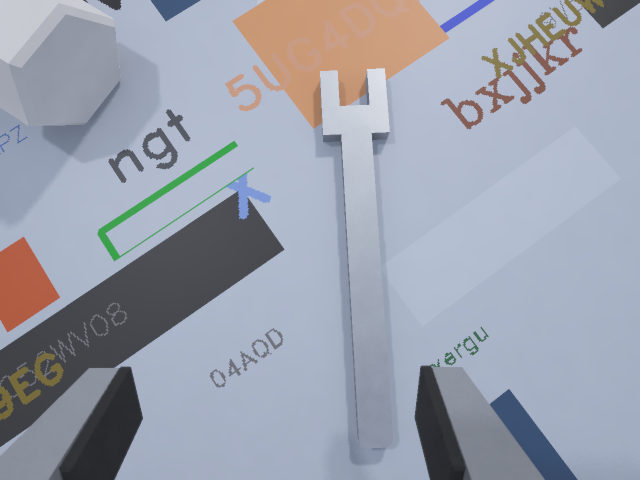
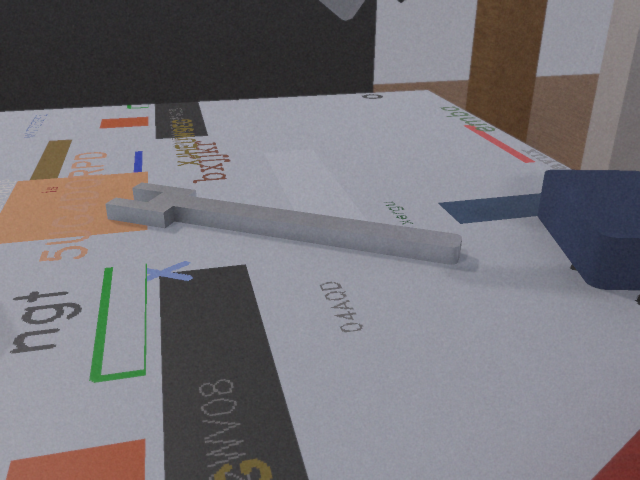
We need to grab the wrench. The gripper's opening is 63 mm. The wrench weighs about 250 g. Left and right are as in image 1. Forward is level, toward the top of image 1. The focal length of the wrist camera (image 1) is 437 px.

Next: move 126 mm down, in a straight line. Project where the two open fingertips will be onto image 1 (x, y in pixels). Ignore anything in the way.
(240, 351) and (363, 351)

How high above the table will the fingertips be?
-6 mm

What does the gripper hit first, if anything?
The wrench

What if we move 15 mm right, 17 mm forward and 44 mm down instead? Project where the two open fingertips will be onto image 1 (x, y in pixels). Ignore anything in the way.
(242, 316) and (432, 315)

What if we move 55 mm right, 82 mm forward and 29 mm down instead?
(364, 114) and (558, 113)
